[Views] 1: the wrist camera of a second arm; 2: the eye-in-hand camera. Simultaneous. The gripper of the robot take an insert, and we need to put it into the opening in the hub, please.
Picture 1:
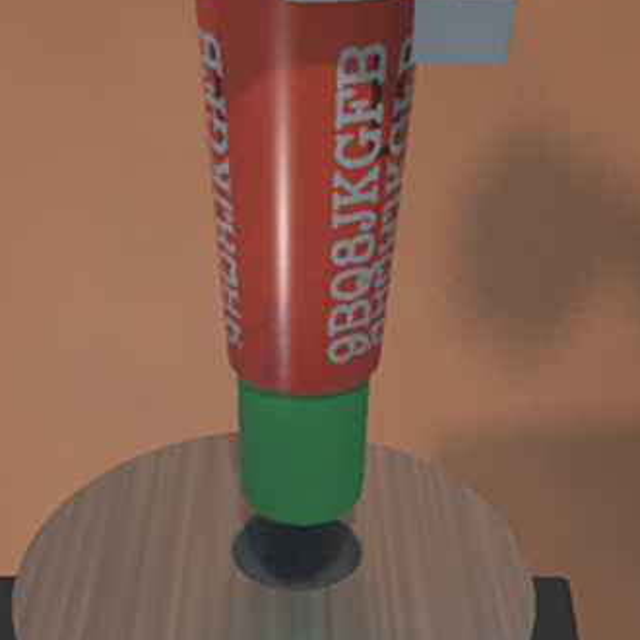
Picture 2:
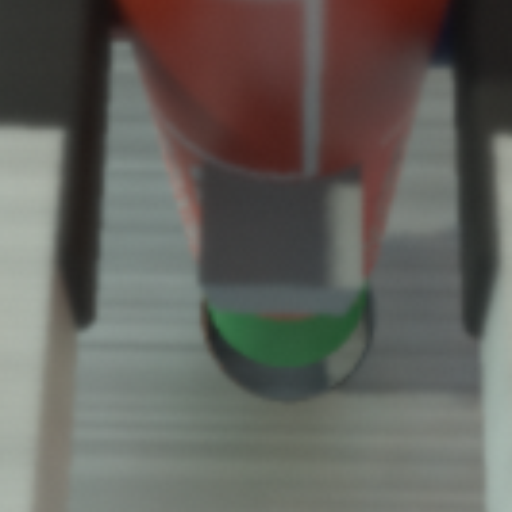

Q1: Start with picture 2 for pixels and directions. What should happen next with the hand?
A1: It's lined up and straight, so guide it straight in.
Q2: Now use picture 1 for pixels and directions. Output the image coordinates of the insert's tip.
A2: (301, 488)
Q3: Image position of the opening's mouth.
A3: (296, 545)
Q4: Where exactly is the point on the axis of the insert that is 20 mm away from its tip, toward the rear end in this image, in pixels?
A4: (304, 325)
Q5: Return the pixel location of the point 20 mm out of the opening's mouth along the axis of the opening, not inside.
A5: (298, 395)
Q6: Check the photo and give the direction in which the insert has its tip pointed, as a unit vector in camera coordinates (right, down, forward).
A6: [-0.01, 0.82, 0.58]
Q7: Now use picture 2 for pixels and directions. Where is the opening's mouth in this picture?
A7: (287, 312)
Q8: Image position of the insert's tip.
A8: (286, 287)
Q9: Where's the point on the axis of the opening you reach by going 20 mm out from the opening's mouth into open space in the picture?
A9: (286, 235)
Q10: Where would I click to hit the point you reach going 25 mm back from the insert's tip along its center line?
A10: (284, 182)
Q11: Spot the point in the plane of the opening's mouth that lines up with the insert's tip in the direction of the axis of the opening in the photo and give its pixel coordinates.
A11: (286, 317)
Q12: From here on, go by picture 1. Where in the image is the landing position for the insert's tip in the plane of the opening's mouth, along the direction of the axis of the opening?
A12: (300, 546)
